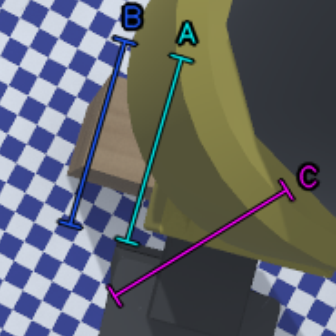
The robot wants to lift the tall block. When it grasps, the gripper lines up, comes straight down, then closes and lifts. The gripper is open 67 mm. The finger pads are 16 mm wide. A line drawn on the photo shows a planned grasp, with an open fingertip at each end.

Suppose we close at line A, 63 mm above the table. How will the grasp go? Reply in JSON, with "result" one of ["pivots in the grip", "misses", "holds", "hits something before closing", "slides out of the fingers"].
{"result": "holds"}
